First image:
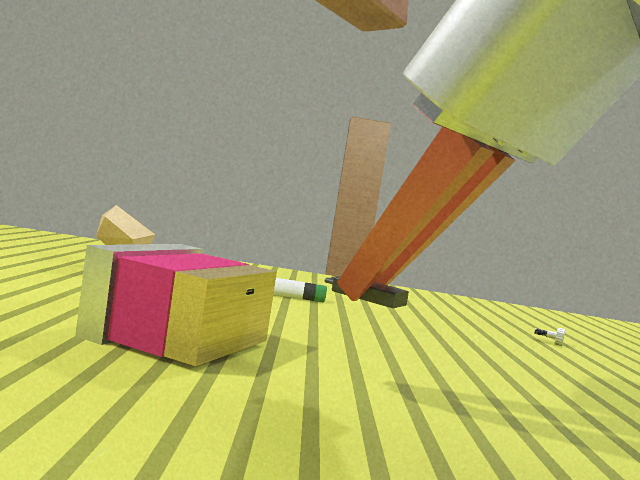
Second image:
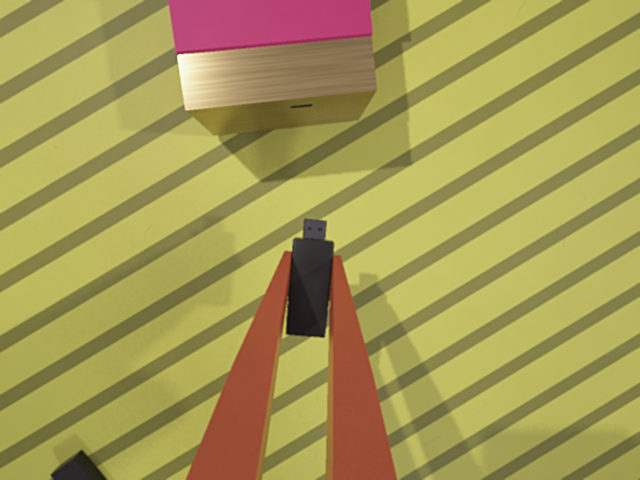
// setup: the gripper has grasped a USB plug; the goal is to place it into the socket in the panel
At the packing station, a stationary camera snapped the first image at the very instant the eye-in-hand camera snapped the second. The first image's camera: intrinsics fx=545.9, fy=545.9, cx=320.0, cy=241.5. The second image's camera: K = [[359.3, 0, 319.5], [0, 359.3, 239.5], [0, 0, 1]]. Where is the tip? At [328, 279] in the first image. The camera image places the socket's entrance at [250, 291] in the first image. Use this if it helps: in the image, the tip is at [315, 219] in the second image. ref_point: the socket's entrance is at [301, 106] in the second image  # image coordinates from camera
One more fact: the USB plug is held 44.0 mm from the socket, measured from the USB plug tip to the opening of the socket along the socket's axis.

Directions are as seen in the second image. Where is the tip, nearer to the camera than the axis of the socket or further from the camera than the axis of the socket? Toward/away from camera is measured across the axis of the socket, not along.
Nearer
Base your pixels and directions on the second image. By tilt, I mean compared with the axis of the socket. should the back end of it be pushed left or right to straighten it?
right
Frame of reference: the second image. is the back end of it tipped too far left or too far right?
left
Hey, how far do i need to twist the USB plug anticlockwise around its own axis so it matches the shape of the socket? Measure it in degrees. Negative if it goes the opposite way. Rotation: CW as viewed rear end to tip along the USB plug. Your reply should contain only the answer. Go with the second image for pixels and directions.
-2
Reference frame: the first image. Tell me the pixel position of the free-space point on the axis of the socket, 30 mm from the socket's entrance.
[299, 303]
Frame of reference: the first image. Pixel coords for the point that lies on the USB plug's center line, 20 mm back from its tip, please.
[362, 288]
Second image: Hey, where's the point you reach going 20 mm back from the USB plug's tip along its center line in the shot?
[310, 275]
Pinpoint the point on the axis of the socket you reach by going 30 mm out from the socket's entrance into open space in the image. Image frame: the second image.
[310, 183]
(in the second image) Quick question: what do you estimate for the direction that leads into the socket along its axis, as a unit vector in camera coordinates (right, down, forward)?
[-0.12, -0.99, -0.08]
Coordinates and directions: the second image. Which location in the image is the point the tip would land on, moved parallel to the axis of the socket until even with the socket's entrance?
[300, 92]
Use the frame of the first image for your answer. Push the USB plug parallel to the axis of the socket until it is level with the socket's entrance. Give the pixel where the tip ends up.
[254, 263]
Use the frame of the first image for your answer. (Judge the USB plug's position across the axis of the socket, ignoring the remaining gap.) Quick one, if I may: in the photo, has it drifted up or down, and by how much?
Up, 15 mm
